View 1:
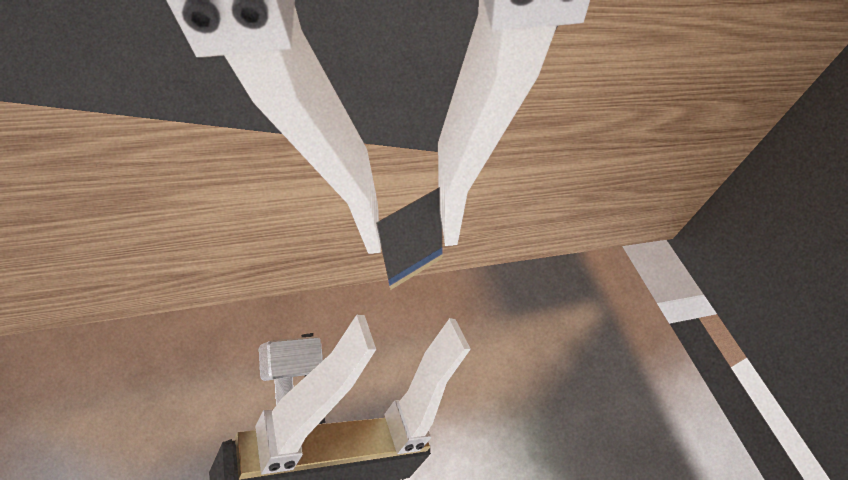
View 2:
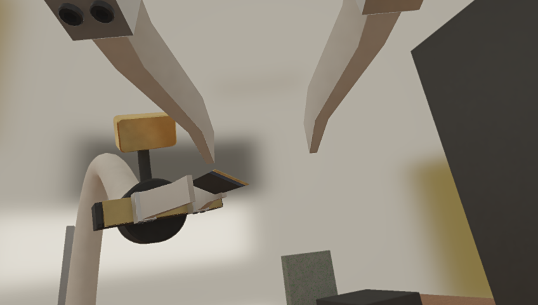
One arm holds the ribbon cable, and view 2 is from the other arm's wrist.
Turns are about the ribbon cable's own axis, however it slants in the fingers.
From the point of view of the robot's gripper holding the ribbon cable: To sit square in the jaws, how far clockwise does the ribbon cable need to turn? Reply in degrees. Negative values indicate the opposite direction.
28
